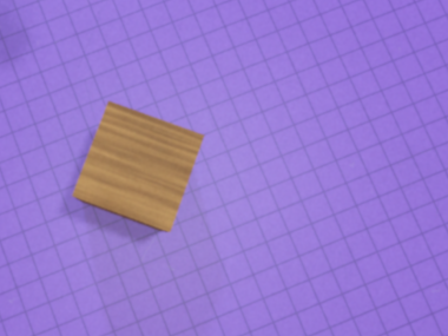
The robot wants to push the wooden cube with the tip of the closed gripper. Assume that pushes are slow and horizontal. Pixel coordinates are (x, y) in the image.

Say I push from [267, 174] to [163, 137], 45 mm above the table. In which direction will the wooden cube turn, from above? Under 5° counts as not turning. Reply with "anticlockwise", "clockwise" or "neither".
anticlockwise
